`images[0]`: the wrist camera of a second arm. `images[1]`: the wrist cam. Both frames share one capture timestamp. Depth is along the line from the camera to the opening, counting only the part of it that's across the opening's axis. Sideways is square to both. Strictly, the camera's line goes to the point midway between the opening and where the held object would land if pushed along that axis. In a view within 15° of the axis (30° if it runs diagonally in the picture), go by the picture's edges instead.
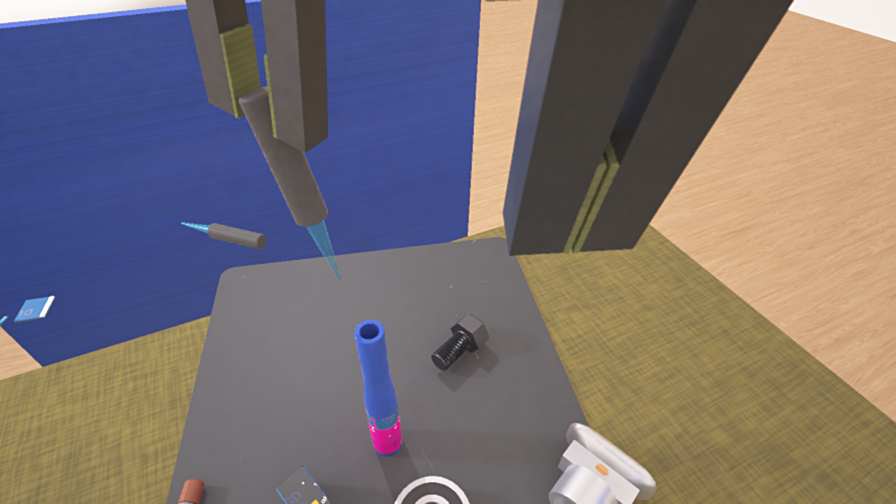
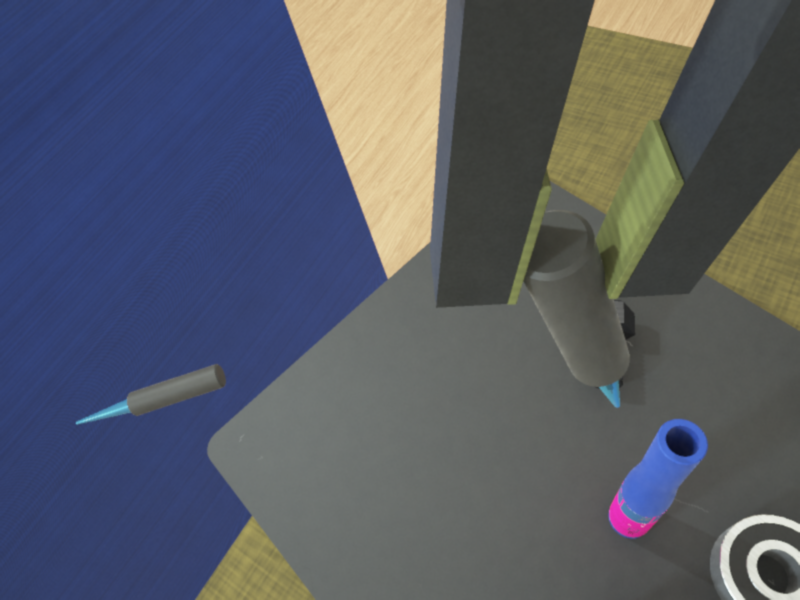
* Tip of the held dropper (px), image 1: (339, 279)
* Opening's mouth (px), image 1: (369, 331)
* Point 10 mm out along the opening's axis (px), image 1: (367, 318)
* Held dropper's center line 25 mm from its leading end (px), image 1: (321, 237)
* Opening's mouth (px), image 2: (682, 441)
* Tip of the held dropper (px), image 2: (617, 404)
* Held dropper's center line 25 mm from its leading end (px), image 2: (604, 374)
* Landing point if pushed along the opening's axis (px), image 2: (609, 426)
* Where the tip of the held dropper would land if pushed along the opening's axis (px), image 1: (345, 305)
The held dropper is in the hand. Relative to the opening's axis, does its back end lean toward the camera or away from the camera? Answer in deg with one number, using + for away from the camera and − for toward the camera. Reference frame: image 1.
10
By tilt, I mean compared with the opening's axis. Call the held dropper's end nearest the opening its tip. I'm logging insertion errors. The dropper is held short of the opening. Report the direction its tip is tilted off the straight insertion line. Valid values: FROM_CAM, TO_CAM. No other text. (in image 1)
TO_CAM
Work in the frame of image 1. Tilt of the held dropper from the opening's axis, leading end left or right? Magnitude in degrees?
10° right
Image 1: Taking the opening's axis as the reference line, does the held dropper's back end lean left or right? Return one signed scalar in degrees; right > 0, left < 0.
-10
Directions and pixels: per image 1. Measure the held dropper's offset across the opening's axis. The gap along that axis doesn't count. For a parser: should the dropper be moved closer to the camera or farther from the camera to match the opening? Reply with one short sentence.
It should be moved closer to the camera.
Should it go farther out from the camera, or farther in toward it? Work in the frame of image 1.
Farther in toward the camera, 19.6 mm.
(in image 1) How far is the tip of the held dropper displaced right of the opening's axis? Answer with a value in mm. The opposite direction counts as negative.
-9.2
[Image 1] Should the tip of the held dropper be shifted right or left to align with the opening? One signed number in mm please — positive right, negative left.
9.2
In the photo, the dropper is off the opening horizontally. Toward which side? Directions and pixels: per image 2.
The left side
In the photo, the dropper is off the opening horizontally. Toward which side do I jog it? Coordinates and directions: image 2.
The right side
